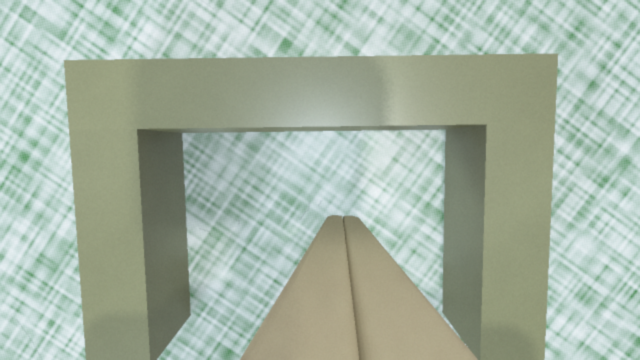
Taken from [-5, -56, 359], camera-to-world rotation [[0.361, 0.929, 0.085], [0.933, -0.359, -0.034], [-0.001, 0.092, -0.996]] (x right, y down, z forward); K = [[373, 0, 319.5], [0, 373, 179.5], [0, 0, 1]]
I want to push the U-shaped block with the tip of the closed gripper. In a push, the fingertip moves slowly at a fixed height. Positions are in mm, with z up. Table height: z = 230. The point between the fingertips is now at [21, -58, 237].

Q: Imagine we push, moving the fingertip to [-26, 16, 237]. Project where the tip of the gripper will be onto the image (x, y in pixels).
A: [508, 0]

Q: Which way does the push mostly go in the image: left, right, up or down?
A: up

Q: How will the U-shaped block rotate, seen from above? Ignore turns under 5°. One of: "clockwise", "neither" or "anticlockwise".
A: anticlockwise
